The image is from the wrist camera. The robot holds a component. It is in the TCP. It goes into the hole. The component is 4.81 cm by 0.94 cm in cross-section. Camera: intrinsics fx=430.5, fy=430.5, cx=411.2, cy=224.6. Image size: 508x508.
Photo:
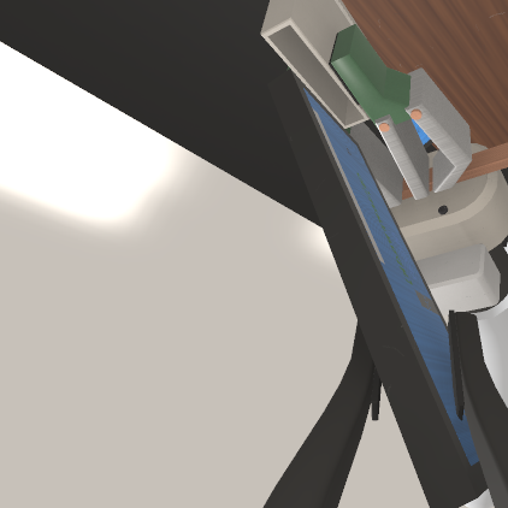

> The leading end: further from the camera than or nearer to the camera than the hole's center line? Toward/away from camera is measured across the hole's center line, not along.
further
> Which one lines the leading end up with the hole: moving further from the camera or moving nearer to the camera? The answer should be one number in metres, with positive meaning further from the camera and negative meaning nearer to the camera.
-0.0024
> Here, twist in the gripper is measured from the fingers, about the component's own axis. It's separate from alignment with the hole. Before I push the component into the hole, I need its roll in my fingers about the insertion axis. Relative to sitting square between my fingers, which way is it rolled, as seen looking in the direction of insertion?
Counterclockwise
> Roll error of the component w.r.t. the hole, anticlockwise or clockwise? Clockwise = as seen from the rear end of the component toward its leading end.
clockwise
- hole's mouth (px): (320, 81)
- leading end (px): (318, 117)
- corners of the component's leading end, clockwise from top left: (267, 84), (290, 68), (358, 143), (339, 155)
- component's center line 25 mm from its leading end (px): (339, 165)
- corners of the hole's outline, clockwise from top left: (267, 36), (289, 24), (364, 118), (345, 126)
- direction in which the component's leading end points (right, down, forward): [-0.40, -0.78, 0.47]
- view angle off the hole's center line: 40.1°
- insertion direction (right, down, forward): [-0.02, -0.84, 0.54]
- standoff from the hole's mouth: 0.0173 m
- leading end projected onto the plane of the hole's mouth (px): (322, 86)
